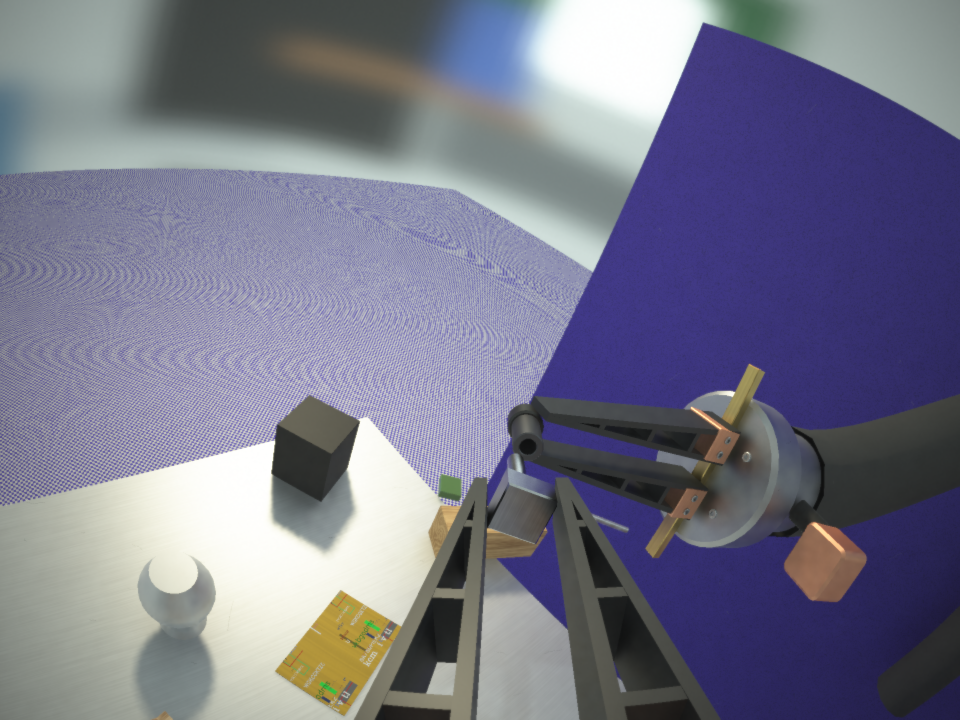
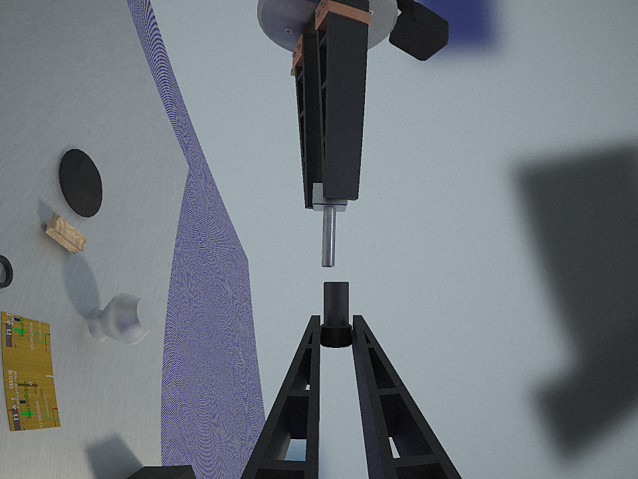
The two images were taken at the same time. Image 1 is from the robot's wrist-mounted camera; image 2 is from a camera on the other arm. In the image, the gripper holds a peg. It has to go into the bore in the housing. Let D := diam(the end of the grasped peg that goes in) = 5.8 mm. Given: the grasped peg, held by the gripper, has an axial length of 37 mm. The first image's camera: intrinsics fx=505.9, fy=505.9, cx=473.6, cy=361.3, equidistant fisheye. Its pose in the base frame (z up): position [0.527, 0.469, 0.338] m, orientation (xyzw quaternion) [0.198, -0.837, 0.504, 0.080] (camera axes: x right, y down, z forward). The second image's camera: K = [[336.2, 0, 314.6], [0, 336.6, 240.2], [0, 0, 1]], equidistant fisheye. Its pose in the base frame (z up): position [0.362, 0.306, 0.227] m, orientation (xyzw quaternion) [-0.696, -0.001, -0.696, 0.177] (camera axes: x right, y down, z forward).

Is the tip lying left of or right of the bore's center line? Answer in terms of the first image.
Left
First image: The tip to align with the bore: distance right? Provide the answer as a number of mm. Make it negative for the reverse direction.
+4.8
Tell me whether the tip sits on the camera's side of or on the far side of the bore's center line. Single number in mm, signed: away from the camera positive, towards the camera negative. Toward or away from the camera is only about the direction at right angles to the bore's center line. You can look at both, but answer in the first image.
+1.6
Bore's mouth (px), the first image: (528, 447)
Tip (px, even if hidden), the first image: (515, 460)
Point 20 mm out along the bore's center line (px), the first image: (531, 472)
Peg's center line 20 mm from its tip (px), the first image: (519, 487)
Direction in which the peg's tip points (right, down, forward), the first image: [0.02, -0.22, 0.97]
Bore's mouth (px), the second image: (336, 281)
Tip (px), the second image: (327, 267)
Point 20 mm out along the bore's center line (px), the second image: (336, 236)
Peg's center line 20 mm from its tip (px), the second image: (329, 223)
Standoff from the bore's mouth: 6.7 mm
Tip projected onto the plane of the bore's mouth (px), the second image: (327, 282)
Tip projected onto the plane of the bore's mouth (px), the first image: (515, 452)
